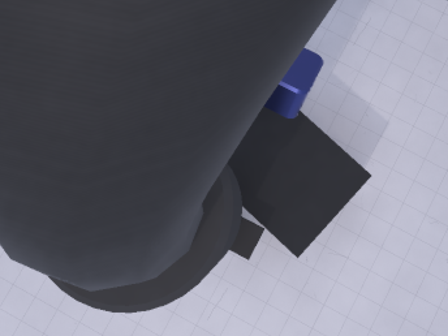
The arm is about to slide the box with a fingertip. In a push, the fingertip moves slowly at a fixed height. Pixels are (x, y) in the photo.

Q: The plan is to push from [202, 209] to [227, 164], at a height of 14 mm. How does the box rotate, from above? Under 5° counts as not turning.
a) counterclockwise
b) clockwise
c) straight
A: b
